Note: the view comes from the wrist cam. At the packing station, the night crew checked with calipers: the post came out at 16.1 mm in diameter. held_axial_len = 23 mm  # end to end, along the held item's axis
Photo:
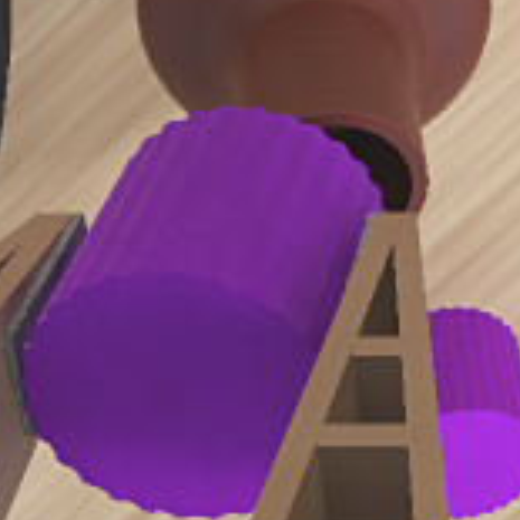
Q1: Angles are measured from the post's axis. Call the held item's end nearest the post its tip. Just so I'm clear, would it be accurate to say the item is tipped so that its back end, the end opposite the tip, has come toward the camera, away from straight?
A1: Yes

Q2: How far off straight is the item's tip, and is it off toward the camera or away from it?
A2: 4°, away from the camera

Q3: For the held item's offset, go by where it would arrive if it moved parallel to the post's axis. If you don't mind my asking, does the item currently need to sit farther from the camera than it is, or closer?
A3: farther

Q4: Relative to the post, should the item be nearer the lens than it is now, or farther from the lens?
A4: Farther

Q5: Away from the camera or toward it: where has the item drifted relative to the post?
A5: Toward it

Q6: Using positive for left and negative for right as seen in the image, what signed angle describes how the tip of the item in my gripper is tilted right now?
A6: -14°

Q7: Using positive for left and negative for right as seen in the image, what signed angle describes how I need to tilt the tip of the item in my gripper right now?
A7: 14°

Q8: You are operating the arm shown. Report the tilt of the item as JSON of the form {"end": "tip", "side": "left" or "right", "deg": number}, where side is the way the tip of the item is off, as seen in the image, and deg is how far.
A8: {"end": "tip", "side": "right", "deg": 14}

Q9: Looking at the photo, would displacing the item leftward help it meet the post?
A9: No

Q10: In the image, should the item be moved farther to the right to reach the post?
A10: Yes

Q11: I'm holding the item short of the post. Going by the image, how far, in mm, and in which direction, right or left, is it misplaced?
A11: 6.8 mm, left
